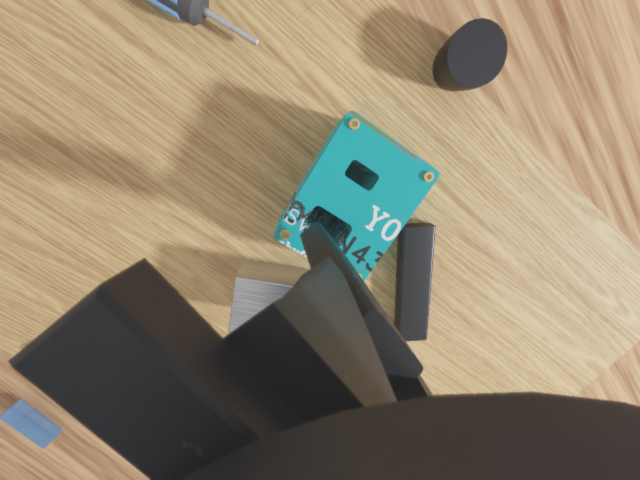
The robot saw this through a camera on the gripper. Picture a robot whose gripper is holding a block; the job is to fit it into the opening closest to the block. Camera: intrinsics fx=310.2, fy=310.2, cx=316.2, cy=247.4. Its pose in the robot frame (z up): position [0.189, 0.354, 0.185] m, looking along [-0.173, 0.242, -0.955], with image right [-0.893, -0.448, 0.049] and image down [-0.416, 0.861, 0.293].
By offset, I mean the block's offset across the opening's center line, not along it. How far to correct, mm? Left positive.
-4.7 mm
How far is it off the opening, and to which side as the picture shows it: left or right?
4.7 mm to the left
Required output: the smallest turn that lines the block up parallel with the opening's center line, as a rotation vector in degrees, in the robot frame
[-2, 5, 0]
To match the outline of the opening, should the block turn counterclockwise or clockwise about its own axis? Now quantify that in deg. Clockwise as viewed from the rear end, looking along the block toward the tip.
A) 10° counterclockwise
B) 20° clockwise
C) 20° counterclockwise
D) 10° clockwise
C
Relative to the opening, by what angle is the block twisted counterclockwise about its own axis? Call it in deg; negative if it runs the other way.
-20
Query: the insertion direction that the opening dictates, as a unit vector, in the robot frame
[0.00, 0.00, -1.00]
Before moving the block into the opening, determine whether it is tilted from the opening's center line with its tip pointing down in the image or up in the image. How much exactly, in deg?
Up, 1°
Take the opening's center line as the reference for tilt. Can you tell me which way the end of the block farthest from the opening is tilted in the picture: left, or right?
Right
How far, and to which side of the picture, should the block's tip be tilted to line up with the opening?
5° to the right
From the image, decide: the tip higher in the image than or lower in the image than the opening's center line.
Lower
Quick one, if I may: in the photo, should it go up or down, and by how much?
Up, 5.5 mm
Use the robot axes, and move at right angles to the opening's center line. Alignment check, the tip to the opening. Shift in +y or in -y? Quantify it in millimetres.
-y, 7.0 mm
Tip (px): (322, 244)
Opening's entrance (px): (328, 226)
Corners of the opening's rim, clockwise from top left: (316, 203), (354, 227), (340, 248), (302, 225)
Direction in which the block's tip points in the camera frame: [-0.14, -0.30, 0.94]
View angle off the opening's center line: 14°
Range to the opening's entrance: 17.4 cm
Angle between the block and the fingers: 8°
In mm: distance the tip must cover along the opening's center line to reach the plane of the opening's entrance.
Unclear when looking along the axis: roughly 15 to 33 mm. A side view would help.
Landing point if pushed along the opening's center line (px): (320, 236)
